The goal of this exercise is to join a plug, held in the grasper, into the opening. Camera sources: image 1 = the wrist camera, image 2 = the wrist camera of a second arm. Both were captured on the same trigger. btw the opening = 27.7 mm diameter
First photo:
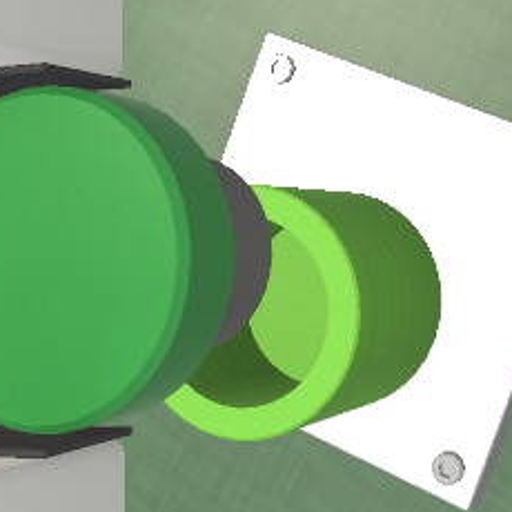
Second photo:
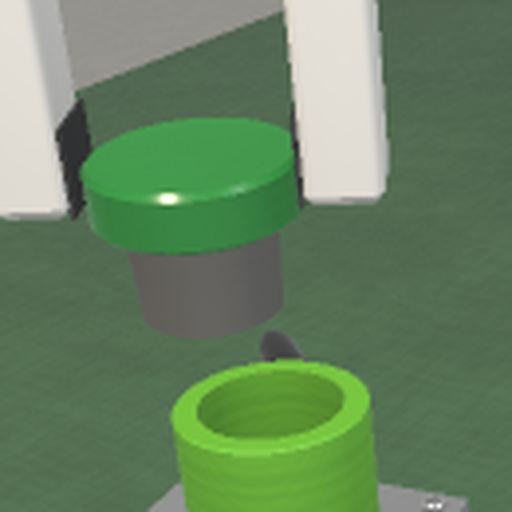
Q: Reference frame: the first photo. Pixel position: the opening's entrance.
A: [241, 311]

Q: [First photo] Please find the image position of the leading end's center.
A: [185, 253]

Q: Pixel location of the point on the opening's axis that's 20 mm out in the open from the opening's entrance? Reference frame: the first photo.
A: [166, 320]

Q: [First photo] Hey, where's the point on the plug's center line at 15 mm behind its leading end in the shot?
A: [113, 255]

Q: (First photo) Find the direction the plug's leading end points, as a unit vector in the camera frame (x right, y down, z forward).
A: [0.35, 0.07, 0.93]

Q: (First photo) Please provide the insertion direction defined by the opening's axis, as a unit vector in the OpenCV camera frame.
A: [0.31, 0.08, 0.95]

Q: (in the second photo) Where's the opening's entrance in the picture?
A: [270, 403]

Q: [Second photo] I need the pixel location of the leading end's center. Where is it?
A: [213, 305]

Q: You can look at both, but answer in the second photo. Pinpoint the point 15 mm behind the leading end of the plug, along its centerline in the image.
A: [202, 228]

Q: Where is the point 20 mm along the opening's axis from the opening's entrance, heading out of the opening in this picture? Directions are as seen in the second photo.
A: [258, 304]

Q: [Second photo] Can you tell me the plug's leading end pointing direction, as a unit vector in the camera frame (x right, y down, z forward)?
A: [0.06, 0.83, 0.56]

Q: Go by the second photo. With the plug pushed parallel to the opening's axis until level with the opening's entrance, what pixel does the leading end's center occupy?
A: [226, 399]

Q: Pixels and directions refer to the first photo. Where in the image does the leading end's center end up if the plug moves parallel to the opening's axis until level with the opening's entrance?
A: [255, 250]

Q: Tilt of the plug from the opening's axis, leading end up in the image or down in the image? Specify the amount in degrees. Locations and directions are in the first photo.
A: 0°

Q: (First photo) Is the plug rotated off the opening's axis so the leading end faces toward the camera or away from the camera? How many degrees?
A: 3° toward

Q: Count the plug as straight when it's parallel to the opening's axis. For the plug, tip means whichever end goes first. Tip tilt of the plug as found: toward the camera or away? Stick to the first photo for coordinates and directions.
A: As found, the tip is tilted 3° toward the camera.

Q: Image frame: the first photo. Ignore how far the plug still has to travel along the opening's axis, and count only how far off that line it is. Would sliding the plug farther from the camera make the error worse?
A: No
